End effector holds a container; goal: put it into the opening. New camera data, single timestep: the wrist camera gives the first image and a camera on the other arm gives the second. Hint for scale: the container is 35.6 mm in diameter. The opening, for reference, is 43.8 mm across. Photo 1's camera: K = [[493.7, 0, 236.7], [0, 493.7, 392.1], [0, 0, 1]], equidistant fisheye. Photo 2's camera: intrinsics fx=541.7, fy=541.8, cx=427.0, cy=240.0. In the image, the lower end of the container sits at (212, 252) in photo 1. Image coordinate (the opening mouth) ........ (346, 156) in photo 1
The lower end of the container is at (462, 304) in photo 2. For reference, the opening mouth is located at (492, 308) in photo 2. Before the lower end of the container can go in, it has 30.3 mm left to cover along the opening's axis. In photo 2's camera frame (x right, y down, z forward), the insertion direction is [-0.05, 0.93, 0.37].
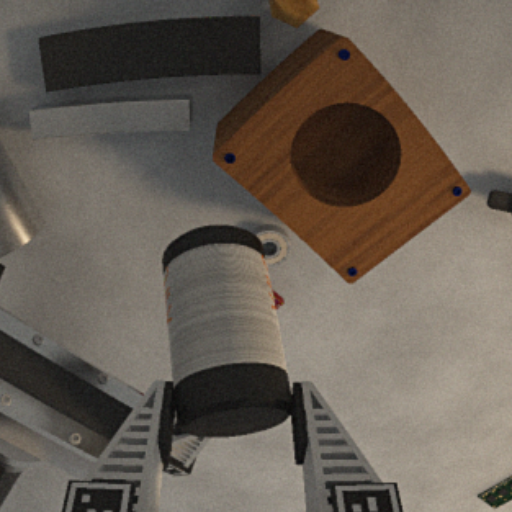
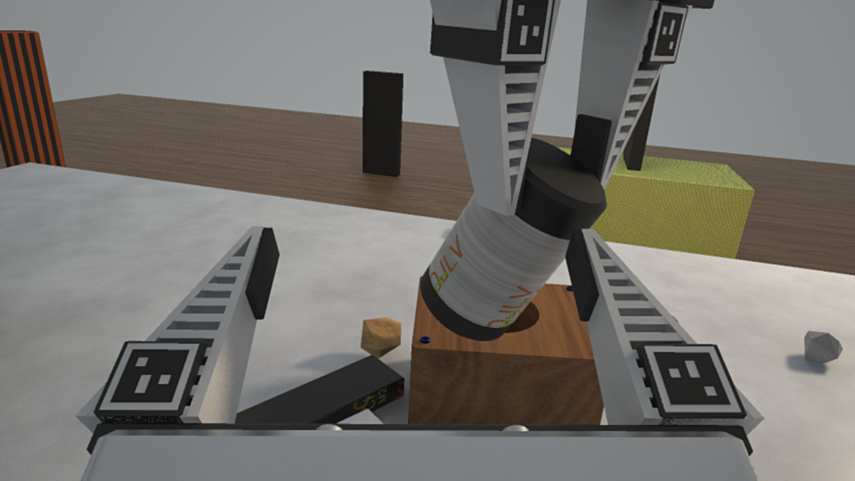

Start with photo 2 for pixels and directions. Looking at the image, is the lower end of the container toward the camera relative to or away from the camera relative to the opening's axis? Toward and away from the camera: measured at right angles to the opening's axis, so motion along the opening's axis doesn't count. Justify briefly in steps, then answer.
Photo 2: leading end at (462, 304), opening at (492, 308)
Photo 1: leading end at (212, 252), opening at (346, 156)
Let g be the gap along the axis, d the offset away from photo 2's camera, and s the offset to the right in photo 2
s ≈ -12.6 mm
In photo 2 it looks 0.0 mm out along the axis: 0.88 g + 0.47 d + 0.01 s = 0.0
In photo 1 it looks -56.8 mm across the axis (right is positive): 1.0 d + 0.08 s = -56.8
Solving: g = 29.9 mm, d = -55.8 mm
So: toward

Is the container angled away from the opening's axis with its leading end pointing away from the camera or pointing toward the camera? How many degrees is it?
12° away

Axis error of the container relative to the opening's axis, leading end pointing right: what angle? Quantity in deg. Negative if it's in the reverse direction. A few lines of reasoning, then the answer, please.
Leading end at (462, 304)
50 mm back along its center line: (537, 199)
If it were straight, that would be at (473, 169)
The difference has a component of 65.9 px right
At about 3.16 px/mm, that's 65.9 / 3.16 = 20.9 mm
Its back end leans asin(20.9 / 50) = 25° that way, so its leading end points left
So: -25
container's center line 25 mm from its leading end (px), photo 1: (221, 314)
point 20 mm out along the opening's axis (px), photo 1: (357, 174)
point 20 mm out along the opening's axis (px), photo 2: (497, 270)
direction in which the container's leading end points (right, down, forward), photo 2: [-0.43, 0.72, 0.55]
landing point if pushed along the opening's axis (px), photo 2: (456, 375)
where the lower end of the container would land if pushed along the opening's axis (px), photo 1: (215, 216)

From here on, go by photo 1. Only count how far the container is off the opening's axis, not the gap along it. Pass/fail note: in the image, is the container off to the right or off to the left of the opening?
Off to the left

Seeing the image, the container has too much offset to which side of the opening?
The left

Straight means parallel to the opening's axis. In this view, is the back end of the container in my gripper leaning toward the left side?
No

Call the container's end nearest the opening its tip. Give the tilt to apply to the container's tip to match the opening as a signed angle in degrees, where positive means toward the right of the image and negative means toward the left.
+2°
